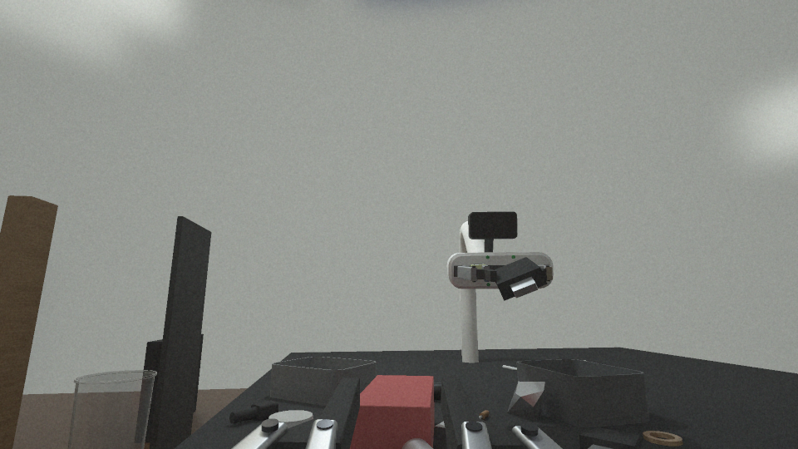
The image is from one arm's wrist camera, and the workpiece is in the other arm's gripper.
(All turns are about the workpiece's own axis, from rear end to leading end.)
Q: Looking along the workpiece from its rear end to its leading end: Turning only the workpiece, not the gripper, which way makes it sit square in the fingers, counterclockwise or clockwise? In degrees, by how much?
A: Counterclockwise, 23°

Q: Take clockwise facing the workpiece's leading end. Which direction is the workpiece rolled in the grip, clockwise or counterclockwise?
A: Counterclockwise
